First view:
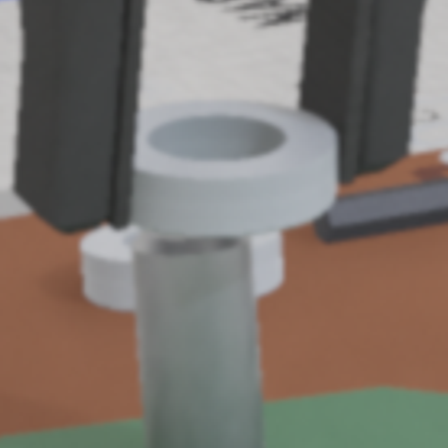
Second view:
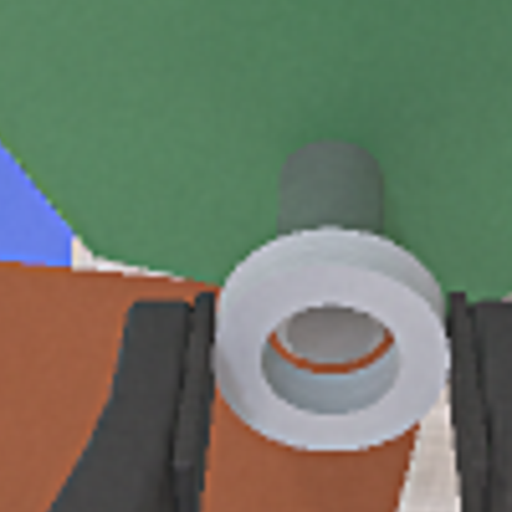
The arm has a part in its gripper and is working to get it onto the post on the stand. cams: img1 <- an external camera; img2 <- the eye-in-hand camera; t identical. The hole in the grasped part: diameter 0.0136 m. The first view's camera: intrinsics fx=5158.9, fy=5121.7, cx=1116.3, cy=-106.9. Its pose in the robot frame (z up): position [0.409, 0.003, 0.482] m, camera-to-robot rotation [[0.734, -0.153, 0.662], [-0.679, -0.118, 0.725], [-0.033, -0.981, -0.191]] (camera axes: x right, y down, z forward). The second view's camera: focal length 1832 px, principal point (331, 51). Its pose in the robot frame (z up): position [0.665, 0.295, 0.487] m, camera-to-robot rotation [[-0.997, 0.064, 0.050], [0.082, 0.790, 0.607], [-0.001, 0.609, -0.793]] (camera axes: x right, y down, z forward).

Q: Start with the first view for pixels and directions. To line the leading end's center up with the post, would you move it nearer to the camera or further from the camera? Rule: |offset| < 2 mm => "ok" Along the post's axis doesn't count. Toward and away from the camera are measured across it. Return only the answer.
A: Further

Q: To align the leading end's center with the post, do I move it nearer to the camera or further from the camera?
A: Further

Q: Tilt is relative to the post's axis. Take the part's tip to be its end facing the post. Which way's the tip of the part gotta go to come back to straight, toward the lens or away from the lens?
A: Toward

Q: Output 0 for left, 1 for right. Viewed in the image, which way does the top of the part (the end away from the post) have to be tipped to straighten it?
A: 0

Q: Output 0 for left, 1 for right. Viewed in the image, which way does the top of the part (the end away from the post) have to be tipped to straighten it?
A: 0
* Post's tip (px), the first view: (190, 227)
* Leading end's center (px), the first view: (216, 196)
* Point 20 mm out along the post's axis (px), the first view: (176, 32)
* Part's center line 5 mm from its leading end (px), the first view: (217, 149)
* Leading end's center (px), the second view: (331, 321)
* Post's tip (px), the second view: (330, 333)
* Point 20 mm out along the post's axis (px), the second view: (330, 487)
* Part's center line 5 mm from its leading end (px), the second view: (331, 353)
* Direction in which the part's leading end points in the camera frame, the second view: [0.01, -0.50, 0.87]
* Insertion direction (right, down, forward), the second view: [0.00, -0.61, 0.79]
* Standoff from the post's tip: 4 mm
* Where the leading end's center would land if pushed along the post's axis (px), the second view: (331, 290)
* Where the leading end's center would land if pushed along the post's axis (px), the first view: (219, 239)
